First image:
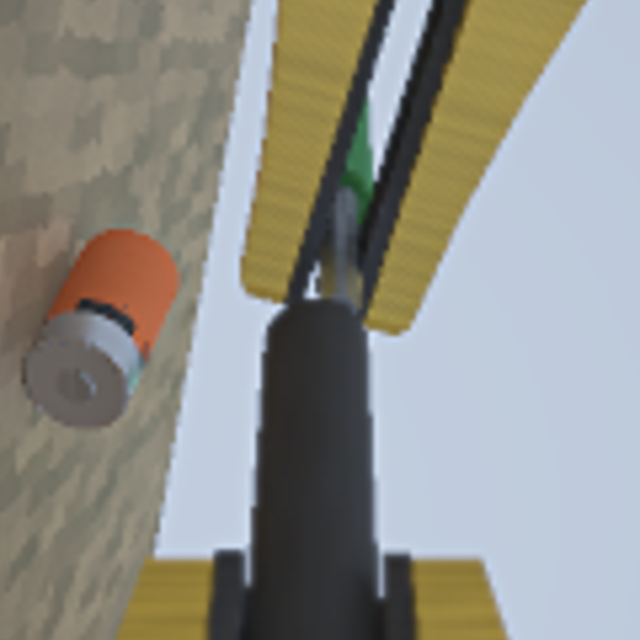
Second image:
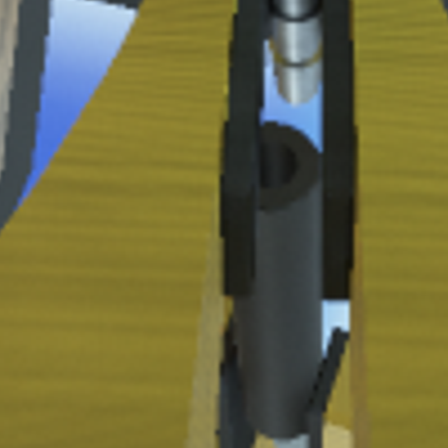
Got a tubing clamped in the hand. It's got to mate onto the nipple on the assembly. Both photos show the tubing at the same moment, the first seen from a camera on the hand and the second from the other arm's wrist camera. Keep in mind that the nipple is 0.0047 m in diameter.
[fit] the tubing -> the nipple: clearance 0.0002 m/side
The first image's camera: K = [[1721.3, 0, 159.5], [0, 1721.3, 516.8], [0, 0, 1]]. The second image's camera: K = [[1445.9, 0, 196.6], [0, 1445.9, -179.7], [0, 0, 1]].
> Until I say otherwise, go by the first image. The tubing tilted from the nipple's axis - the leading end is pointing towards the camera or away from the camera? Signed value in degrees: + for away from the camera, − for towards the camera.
0.0
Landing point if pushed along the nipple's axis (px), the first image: x=316, y=292
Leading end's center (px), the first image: x=316, y=343
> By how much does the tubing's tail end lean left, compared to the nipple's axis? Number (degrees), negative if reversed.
0.0
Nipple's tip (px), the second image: x=297, y=87
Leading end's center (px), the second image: x=270, y=164
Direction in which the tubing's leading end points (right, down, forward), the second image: [-0.06, -0.70, -0.71]
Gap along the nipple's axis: 11 mm
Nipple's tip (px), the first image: x=338, y=312
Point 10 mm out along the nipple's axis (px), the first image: x=339, y=360
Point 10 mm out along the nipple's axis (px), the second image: x=298, y=147
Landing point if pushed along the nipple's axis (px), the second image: x=267, y=100
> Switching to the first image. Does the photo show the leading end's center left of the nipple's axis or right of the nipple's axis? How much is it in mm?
Left, 2 mm
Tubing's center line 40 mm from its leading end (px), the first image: x=312, y=600
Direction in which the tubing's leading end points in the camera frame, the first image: [0.08, -0.55, 0.83]
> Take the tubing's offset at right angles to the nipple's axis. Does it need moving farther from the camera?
Yes.
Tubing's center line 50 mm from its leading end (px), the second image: x=281, y=387
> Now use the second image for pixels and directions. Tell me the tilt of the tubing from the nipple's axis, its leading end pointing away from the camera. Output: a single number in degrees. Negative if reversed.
0.0
